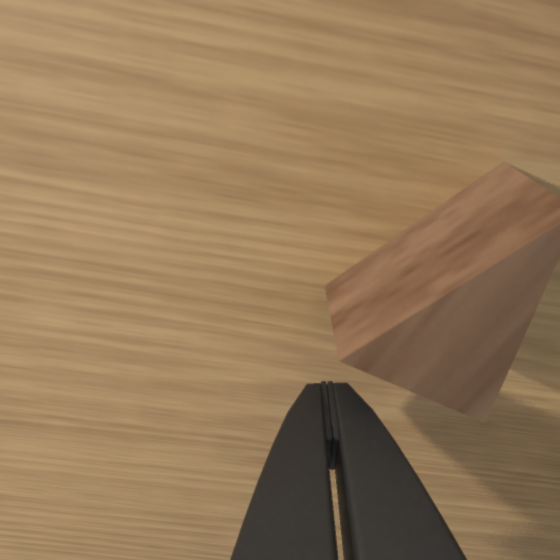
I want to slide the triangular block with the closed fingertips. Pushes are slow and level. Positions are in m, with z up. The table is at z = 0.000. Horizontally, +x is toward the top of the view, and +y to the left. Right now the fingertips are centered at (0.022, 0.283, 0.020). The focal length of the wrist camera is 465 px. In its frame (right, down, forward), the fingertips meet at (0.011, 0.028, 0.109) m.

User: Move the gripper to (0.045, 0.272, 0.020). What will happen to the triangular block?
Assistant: It slides, and turns clockwise by about 30° (seen from above).

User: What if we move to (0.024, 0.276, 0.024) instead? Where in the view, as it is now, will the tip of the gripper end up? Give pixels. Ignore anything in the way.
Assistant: (360, 405)
